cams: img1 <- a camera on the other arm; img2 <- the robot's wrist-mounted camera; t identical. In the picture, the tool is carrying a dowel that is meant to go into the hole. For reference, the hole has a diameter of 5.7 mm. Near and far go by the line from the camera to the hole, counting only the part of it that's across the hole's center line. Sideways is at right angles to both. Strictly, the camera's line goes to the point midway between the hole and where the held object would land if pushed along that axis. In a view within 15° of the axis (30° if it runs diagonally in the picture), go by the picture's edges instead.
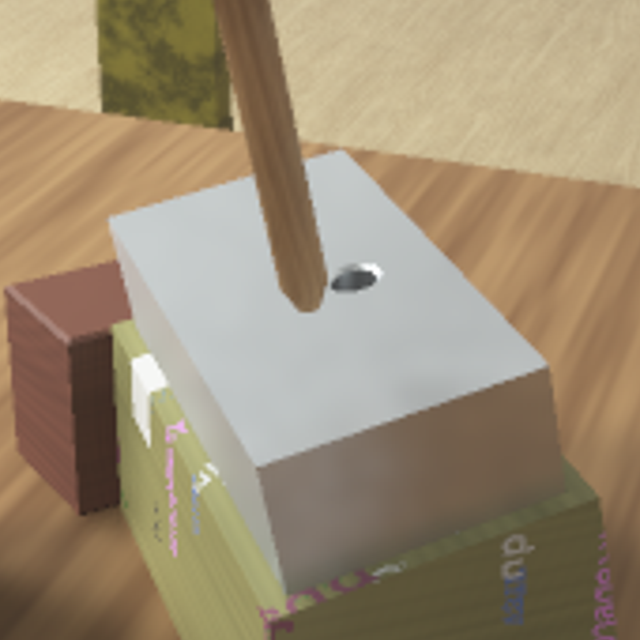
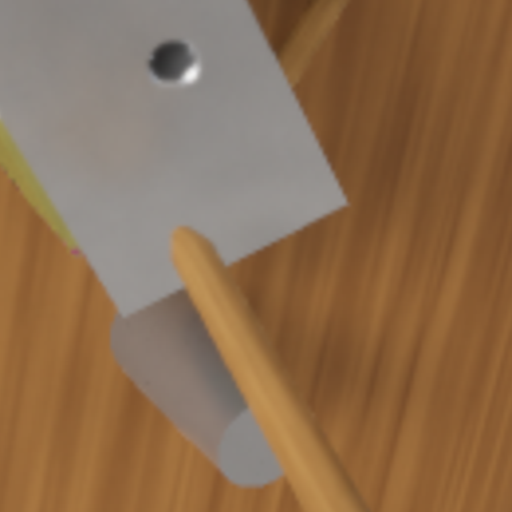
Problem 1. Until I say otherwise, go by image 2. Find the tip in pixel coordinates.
[181, 233]
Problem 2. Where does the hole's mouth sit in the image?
[173, 63]
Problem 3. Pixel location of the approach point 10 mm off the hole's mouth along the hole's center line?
[207, 105]
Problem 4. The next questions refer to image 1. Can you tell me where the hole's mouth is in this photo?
[353, 277]
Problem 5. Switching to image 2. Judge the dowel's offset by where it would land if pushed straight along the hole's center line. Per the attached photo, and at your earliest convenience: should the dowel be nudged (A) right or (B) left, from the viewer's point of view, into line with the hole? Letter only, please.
A
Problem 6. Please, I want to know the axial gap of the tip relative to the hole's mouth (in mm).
7.7 mm
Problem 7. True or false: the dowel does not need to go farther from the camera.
True
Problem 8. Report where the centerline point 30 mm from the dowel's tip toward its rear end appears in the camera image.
[308, 459]
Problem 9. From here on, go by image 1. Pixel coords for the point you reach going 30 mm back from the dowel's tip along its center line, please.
[256, 68]
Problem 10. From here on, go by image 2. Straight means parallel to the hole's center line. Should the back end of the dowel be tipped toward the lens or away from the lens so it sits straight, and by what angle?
Toward the lens, 7°
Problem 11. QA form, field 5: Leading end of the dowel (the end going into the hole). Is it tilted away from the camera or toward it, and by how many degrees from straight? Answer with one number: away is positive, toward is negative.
-7°
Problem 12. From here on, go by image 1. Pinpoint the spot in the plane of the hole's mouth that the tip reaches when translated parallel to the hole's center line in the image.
[321, 364]
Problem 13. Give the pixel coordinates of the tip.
[308, 305]
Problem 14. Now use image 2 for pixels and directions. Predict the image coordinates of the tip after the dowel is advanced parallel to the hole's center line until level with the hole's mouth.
[158, 196]
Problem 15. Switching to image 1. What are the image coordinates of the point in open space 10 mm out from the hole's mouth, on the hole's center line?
[339, 204]
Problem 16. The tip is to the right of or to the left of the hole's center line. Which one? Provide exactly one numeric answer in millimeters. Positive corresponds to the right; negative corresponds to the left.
-5.6
